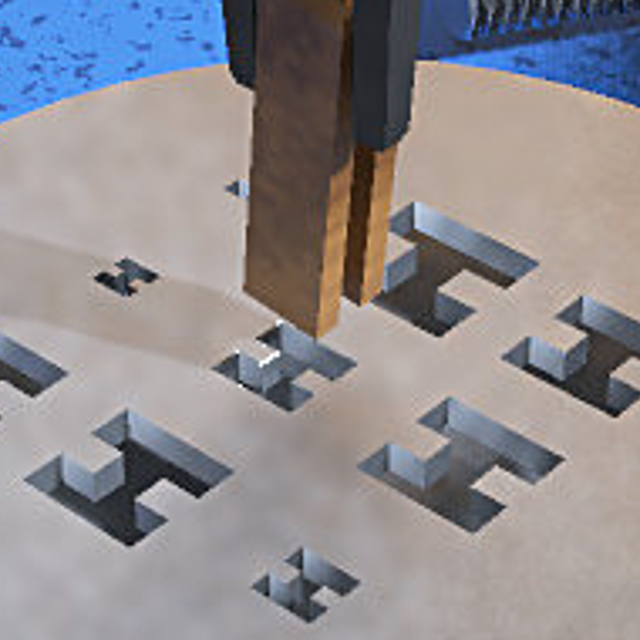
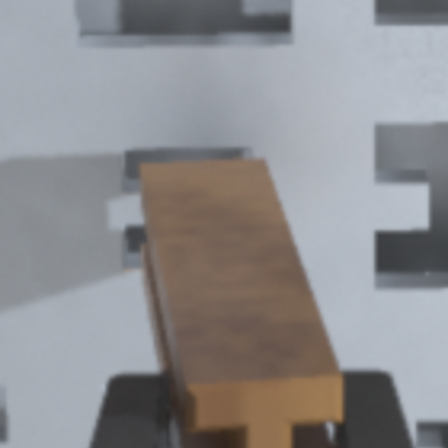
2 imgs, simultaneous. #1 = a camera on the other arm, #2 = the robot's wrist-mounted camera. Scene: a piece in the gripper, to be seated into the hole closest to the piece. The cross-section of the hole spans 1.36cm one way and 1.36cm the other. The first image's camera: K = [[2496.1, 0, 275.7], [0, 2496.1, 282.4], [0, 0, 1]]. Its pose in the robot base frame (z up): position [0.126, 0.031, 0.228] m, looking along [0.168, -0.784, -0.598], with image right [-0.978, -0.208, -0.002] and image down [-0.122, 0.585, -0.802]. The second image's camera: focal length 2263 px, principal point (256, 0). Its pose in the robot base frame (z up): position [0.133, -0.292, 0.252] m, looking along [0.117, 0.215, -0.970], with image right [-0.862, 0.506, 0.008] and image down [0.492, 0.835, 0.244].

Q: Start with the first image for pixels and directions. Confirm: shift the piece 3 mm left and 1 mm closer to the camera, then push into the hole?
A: No. Tilt the piece's rear end 3° left and 7° farther from the camera, pivoting on its tip. Then make that move, and push it straight in.
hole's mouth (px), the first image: (285, 365)
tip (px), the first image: (311, 296)
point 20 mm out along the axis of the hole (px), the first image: (285, 244)
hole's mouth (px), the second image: (186, 209)
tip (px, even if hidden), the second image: (202, 216)
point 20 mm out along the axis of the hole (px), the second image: (182, 276)
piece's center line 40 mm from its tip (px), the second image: (249, 392)
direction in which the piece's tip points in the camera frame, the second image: [-0.12, -0.29, 0.95]
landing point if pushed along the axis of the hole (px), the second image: (203, 182)
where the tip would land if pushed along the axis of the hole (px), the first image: (311, 361)

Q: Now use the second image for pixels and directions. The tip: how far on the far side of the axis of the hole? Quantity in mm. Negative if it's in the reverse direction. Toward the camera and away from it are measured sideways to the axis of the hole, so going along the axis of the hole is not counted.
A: -3

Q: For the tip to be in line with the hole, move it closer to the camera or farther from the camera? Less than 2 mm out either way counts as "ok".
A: farther
